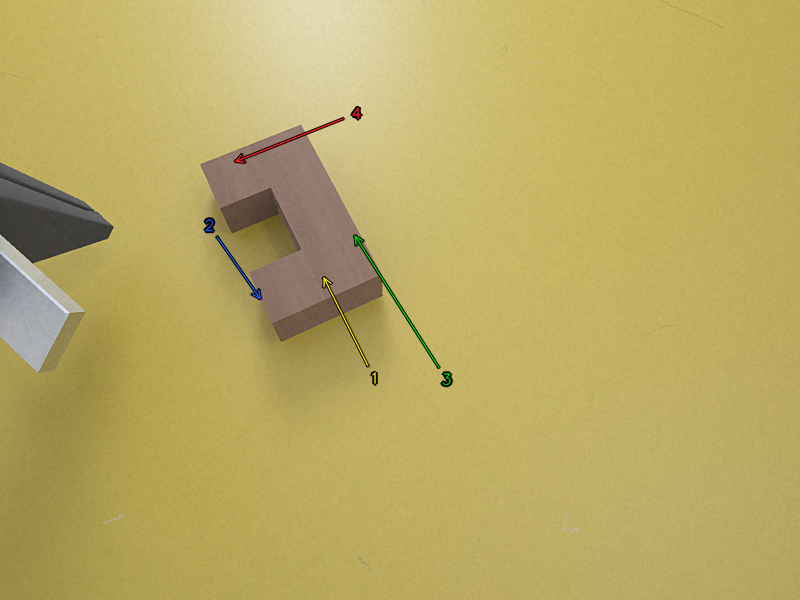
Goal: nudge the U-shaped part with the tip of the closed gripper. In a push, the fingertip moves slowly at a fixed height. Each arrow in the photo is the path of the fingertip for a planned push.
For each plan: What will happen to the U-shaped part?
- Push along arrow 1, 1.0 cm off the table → It slides along with almost no turn.
